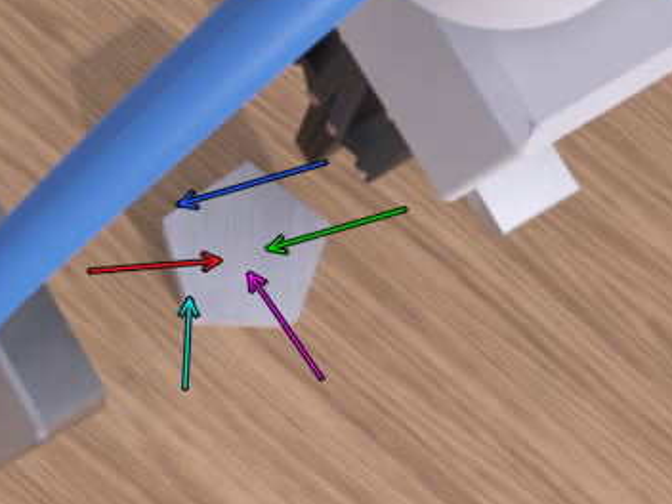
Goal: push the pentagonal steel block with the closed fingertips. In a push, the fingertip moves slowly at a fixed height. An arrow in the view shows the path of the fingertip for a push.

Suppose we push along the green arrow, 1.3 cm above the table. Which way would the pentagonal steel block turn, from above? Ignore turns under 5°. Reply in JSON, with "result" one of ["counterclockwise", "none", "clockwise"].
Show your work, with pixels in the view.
The push goes from (404, 209) to (268, 248).
In the view, it goes mostly left.
The center of mass is at (241, 255).
The push's line passes through the center of mass.
Pushing left, through the center of mass, slides it with almost no turn.
Answer: {"result": "none"}
